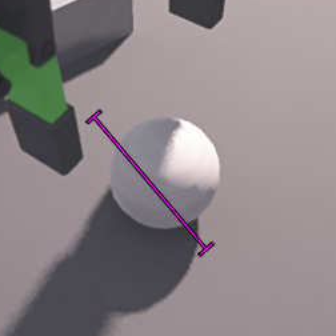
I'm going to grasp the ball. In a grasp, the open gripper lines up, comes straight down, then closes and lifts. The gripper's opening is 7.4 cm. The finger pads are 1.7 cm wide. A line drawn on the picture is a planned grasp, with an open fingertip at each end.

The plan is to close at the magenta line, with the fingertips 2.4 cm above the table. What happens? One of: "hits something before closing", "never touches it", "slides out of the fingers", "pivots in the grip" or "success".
success
